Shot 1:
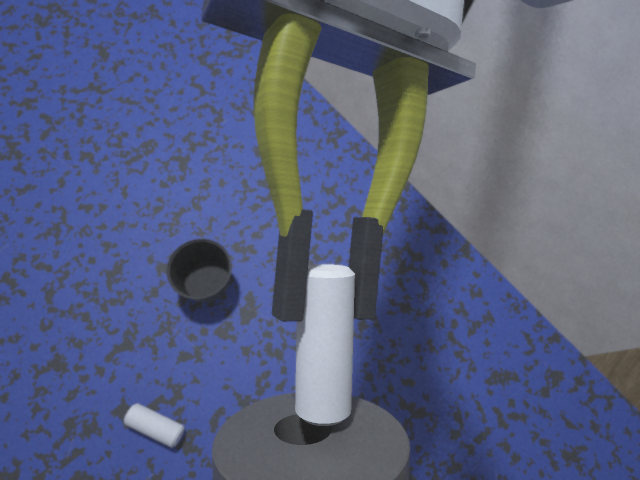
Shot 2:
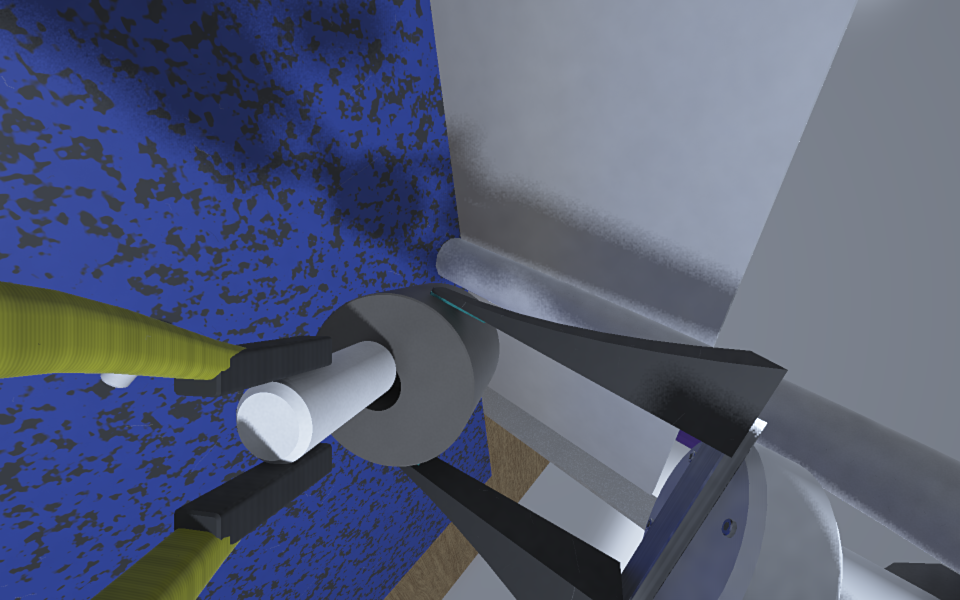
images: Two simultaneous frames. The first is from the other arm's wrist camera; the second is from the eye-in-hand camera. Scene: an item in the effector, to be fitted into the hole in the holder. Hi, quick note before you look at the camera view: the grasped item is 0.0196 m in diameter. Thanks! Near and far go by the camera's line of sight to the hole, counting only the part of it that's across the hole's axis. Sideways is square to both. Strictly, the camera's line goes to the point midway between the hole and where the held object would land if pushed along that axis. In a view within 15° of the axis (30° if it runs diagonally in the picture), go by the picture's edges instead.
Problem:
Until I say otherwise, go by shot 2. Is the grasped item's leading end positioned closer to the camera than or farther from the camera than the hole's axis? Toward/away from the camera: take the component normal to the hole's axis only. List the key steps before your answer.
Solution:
Shot 2: tip at [371, 367], hole at [375, 384]
Shot 1: tip at [323, 413], hole at [303, 428]
Let g be the gap along the axis, d the offset away from shot 2's camera, and s the offset downward in shot 2
s ≈ -5.8 mm
In shot 2 it looks -2.2 mm out along the axis: 0.52 g + 0.85 d + 0.03 s = -2.2
In shot 1 it looks 4.4 mm out along the axis: 0.87 g + 0.26 d - 0.41 s = 4.4
Solving: g = 3.7 mm, d = -4.7 mm
Final answer: Closer

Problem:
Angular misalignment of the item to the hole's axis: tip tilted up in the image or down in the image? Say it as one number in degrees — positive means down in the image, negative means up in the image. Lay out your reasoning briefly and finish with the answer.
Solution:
Tip at [371, 367]
50 mm back along its center line: [272, 423]
If it were straight, that would be at [270, 426]
The difference has a component of 1.1 px up in the image
At about 4.4 px/mm, that's 1.1 / 4.4 = 0.2 mm
Its rear end leans asin(0.2 / 50) = 0° that way
Final answer: 0
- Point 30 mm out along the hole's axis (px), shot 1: [303, 342]
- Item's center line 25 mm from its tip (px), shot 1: [324, 344]
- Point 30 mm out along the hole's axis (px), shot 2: [328, 417]
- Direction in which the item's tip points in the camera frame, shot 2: [0.18, -0.09, 0.98]
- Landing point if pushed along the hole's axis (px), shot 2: [376, 364]
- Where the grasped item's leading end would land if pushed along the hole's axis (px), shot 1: [323, 424]

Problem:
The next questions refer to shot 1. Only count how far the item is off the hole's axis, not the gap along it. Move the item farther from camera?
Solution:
No

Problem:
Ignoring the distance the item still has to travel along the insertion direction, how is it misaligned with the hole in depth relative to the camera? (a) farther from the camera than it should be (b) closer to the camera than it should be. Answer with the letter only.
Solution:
a
